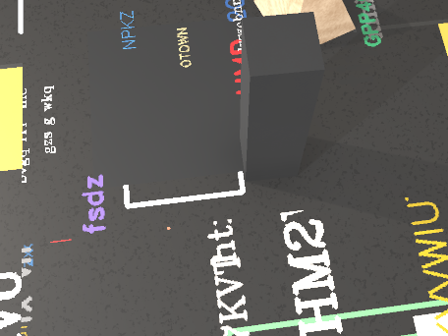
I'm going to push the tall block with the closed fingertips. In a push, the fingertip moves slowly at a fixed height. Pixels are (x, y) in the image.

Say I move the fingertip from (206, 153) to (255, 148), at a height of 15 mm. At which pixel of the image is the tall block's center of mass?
(274, 110)

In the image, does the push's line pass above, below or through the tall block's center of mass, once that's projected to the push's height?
Through it

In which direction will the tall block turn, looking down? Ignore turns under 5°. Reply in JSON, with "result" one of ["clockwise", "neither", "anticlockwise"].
{"result": "neither"}
